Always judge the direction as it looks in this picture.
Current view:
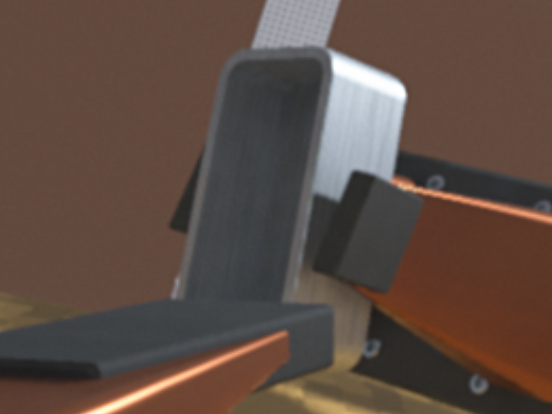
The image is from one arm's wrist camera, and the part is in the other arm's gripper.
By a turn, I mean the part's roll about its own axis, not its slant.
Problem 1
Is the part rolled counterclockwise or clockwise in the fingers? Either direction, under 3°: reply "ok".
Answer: Counterclockwise
